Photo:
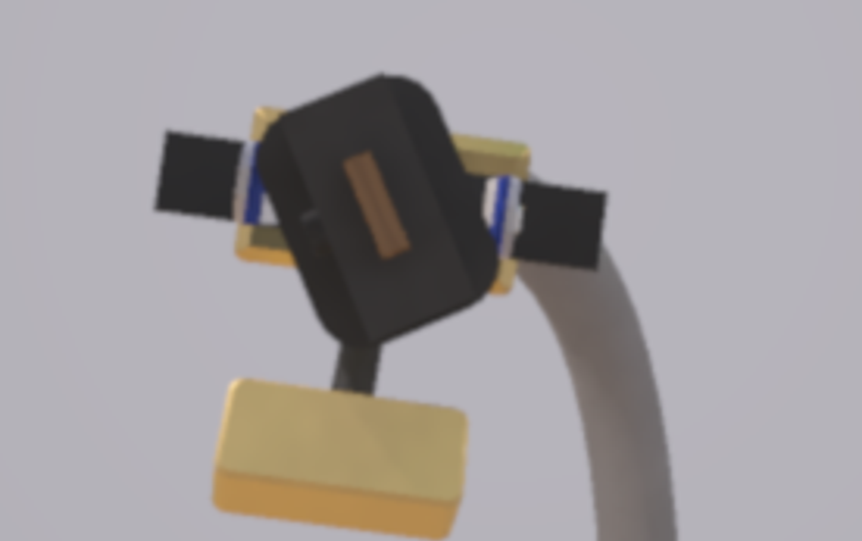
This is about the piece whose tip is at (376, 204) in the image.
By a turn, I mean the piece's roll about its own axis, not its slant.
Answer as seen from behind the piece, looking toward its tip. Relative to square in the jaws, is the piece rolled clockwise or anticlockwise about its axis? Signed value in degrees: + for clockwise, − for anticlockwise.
30

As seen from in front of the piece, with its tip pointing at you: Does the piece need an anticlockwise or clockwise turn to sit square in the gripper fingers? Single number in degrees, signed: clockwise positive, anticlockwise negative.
30

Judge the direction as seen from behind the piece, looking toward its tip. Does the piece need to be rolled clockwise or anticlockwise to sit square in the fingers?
Anticlockwise

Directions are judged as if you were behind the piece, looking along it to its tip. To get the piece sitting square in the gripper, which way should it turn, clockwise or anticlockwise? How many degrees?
Anticlockwise, 30°
